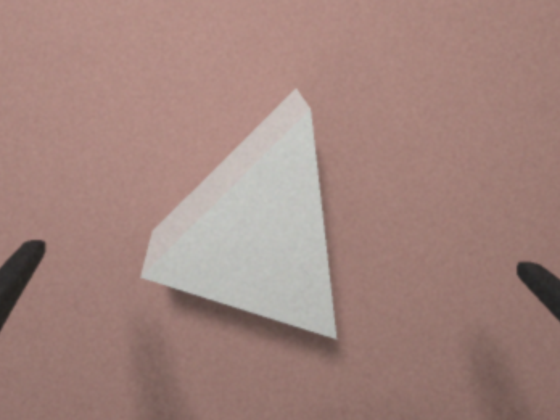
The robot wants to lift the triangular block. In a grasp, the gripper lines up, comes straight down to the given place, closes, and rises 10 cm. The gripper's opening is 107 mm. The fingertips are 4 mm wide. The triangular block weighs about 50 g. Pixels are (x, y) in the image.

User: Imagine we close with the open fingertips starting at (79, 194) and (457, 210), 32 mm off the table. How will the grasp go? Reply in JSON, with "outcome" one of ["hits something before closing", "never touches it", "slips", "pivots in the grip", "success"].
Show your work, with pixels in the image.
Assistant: Way in: clear.
Between the pads: nothing. They close 4 mm short of it.
Answer: {"outcome": "never touches it"}
